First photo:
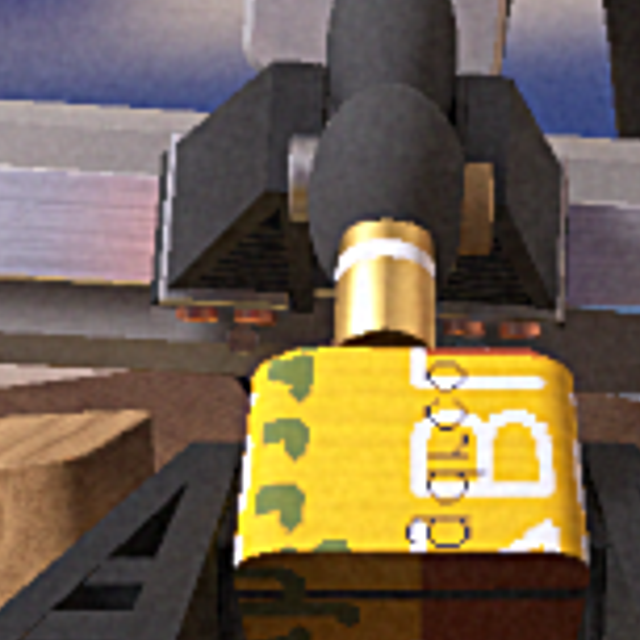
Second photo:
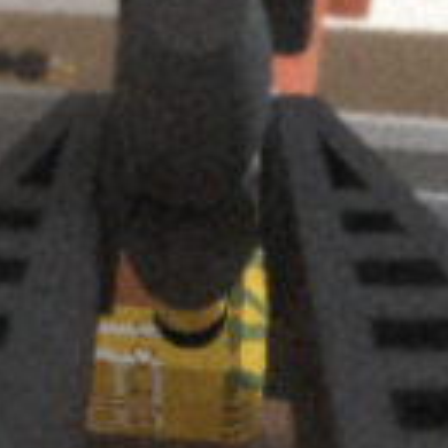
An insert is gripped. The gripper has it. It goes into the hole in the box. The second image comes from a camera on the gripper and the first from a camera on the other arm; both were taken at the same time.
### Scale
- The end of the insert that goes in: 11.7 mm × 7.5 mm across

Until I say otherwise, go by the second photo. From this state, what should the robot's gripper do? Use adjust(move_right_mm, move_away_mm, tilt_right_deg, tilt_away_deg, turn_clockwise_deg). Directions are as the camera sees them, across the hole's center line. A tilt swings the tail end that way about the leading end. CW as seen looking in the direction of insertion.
adjust(0.1, 0.0, 0, 0, 1)

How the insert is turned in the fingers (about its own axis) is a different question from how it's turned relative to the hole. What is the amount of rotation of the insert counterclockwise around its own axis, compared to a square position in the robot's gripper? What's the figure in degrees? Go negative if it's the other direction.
-3.4
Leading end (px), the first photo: (384, 375)
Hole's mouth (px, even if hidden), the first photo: (381, 426)
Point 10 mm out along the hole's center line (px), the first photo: (384, 315)
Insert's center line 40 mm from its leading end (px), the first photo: (392, 27)
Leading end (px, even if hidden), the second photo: (191, 275)
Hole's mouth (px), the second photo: (192, 291)
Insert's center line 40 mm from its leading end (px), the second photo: (193, 64)
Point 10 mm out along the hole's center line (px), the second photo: (192, 253)
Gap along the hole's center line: 4.5 mm
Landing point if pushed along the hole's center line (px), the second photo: (190, 292)
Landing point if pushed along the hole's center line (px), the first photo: (382, 427)
